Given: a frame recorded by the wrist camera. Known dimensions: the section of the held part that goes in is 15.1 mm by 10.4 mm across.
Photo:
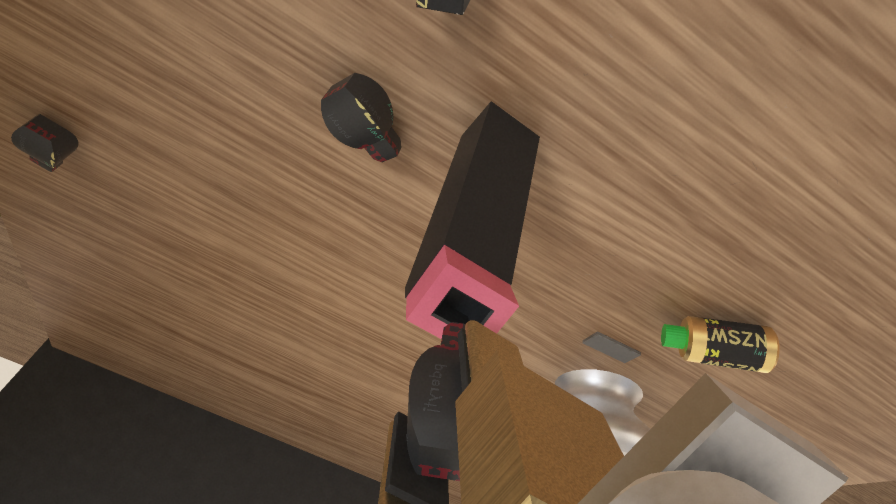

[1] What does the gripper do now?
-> Swing the held part's back end 13° to the right and 12° nearer to the camera, pivoting on its tip. Turn it 30° clockwise, as seen from its back end. Then slide it straight in.

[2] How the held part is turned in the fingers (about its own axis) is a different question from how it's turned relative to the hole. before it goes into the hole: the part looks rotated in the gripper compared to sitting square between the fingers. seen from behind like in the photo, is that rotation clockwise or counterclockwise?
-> counterclockwise

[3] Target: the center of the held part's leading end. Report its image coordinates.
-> (467, 332)

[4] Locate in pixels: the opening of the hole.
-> (462, 313)

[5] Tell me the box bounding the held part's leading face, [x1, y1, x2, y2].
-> [449, 321, 485, 342]

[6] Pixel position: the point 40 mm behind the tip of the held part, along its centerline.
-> (453, 447)

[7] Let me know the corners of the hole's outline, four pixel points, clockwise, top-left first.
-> (453, 289), (491, 311), (472, 335), (434, 314)

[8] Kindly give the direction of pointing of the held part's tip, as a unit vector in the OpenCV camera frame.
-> [0.12, -0.59, 0.80]

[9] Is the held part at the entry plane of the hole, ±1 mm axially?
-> no

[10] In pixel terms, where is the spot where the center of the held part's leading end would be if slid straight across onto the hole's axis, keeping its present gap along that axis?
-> (466, 332)

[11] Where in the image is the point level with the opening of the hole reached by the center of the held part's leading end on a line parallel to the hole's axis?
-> (463, 313)
